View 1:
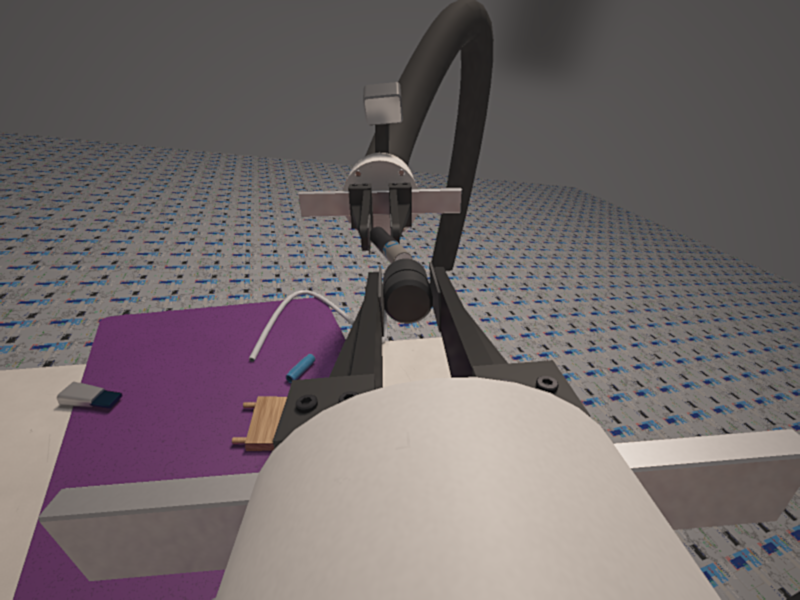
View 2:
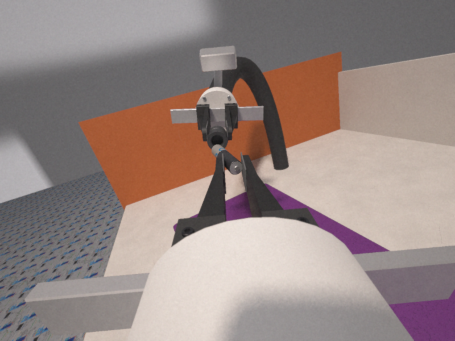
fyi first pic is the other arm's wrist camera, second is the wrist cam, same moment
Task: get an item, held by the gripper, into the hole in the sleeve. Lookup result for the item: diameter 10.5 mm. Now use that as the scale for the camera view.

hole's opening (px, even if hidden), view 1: (405, 279)
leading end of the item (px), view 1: (403, 262)
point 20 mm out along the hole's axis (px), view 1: (403, 262)
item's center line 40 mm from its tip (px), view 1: (379, 237)
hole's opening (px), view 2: (217, 141)
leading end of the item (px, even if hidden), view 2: (217, 150)
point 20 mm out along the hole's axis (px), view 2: (217, 148)
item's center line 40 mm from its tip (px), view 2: (234, 166)
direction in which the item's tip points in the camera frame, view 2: [-0.35, -0.37, 0.86]
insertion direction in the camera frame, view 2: [-0.05, -0.45, 0.89]
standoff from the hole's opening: 22.0 mm
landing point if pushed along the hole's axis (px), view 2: (217, 142)
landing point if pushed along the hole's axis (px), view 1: (405, 280)
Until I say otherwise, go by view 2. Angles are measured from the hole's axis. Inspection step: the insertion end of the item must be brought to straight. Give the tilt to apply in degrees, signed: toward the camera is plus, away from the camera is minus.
4°
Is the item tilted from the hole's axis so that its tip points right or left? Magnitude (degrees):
left, 18°
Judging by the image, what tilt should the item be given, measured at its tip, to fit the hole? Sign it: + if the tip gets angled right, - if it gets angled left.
18°
